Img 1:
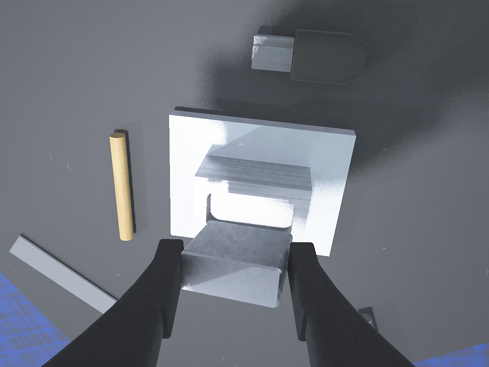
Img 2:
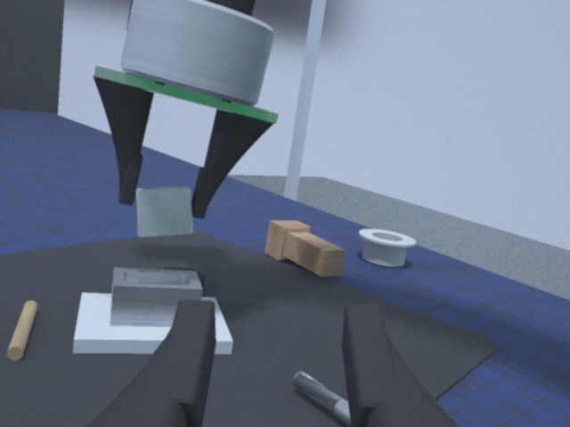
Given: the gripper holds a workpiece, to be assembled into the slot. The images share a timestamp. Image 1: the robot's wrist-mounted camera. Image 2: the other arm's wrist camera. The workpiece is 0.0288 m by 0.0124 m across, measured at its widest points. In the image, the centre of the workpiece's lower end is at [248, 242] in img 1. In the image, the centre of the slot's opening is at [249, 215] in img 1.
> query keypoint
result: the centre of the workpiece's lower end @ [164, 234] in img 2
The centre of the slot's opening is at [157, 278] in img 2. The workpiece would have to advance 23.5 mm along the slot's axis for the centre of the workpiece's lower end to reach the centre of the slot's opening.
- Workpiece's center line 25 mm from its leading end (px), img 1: [228, 280]
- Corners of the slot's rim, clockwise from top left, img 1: [207, 190], [296, 201], [289, 240], [205, 229]
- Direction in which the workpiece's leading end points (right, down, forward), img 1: [0.24, -0.27, 0.93]
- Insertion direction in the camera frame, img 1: [0.12, -0.45, 0.89]
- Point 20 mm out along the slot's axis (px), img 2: [161, 242]
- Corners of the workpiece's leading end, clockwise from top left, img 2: [137, 235], [189, 231], [192, 233], [139, 237]
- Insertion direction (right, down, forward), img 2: [-0.14, 0.97, 0.21]
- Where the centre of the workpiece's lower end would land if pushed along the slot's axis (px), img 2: [160, 275]
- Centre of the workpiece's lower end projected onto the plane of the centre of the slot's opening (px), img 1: [255, 207]
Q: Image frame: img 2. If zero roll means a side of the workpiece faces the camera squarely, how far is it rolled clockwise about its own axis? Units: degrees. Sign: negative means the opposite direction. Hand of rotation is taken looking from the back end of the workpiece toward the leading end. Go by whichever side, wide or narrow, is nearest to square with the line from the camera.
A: -6
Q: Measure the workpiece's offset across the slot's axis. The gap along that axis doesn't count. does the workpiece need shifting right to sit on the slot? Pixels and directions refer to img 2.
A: no
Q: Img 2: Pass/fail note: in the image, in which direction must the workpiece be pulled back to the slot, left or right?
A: Left
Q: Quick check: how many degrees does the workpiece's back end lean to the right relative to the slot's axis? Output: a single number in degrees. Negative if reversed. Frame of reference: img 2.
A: -9
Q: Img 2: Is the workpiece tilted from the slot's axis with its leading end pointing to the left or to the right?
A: Right
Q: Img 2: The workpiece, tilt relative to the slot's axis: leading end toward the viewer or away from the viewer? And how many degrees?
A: Toward, 9°
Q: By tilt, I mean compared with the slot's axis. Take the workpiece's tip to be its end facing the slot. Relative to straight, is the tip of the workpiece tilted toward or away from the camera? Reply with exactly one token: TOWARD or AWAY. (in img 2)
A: TOWARD
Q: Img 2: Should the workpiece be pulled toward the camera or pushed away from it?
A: pulled
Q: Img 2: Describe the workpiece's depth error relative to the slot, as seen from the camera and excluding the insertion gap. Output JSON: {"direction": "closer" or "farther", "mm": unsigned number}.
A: {"direction": "farther", "mm": 4.2}
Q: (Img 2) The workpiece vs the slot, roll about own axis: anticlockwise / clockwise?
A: Anticlockwise
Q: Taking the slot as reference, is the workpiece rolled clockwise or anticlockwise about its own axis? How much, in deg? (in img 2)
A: Anticlockwise, 2°
